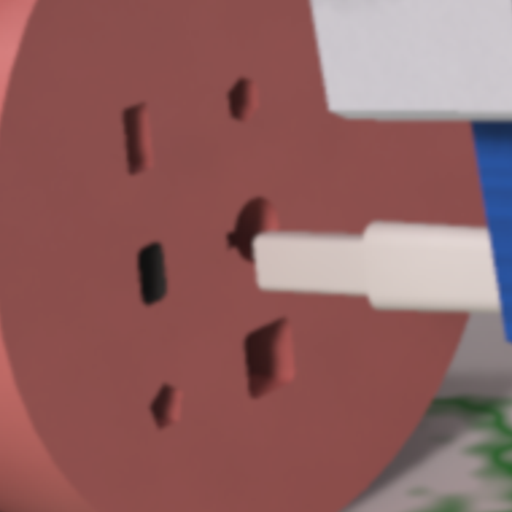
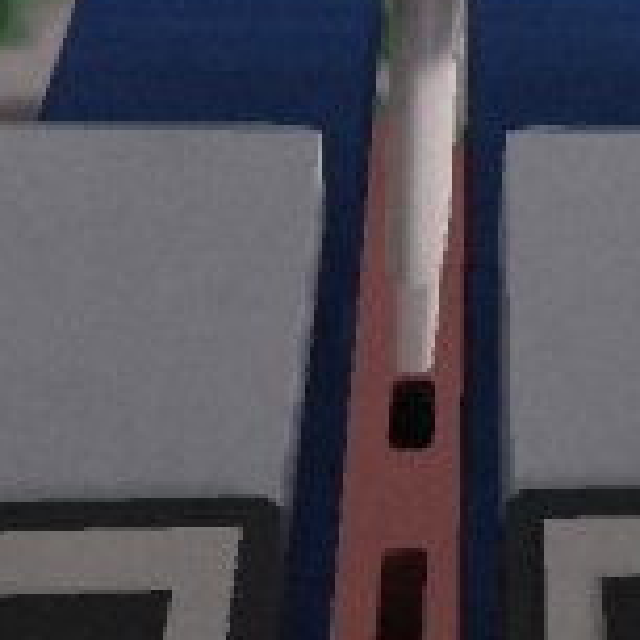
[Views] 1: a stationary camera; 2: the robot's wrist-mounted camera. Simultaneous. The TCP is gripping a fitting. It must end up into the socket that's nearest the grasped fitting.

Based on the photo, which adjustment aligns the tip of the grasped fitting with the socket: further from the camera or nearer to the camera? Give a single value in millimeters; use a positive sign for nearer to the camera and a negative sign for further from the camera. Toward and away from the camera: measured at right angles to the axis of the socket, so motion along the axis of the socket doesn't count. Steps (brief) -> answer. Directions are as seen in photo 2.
Photo 2: tip at [414, 337], socket at [412, 412]
Photo 1: tip at [266, 260], socket at [152, 273]
Let g be the gap along the axis, d the offset away from photo 2's camera, and s the offset to the right in photo 2
s ≈ -0.1 mm
In photo 2 it looks 4.9 mm out along the axis: 0.5 g + 0.87 d = 4.9
In photo 1 it looks 10.4 mm out along the axis: 0.73 g + 0.27 d - 0.62 s = 10.4
Solving: g = 15.3 mm, d = -3.2 mm
Final answer: -3.2
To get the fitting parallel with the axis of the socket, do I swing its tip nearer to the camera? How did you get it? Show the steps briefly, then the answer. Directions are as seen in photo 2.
If it were straight, the fitting would be seen about 33° from end-on
It's seen about 28° from end-on
Its rear end leans 33 - 28 = 5° nearer to the camera, so its tip points further from the camera
Final answer: yes
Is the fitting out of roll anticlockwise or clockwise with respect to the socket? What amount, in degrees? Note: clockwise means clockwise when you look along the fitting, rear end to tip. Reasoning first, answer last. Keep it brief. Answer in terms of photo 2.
Across its tip, its midline runs from [393, 336] to [435, 339]
Matched to the socket, that would run from [393, 337] to [435, 337]
So it's rolled about 5° clockwise
Final answer: 5 degrees clockwise
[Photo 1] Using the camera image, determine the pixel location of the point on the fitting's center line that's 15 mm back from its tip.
[386, 265]
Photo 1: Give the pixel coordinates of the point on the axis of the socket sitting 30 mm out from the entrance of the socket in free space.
[389, 310]
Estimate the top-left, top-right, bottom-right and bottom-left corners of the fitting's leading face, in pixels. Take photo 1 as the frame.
[252, 235], [274, 229], [279, 284], [258, 291]
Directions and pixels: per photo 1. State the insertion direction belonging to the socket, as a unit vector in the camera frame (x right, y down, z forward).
[-0.81, -0.04, 0.58]
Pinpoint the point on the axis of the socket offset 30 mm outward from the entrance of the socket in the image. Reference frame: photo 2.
[422, 171]
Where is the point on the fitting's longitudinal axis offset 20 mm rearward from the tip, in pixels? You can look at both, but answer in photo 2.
[419, 178]
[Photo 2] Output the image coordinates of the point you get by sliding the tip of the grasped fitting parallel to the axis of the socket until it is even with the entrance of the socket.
[409, 450]
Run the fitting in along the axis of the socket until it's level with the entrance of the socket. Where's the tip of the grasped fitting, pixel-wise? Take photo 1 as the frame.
[149, 243]
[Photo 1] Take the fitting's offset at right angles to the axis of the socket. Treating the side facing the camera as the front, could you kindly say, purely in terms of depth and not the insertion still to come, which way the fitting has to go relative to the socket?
Toward the back
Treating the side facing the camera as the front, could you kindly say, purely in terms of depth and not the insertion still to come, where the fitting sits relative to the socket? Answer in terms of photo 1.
In front of it
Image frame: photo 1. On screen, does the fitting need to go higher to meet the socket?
No
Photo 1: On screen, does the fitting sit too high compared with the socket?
Yes
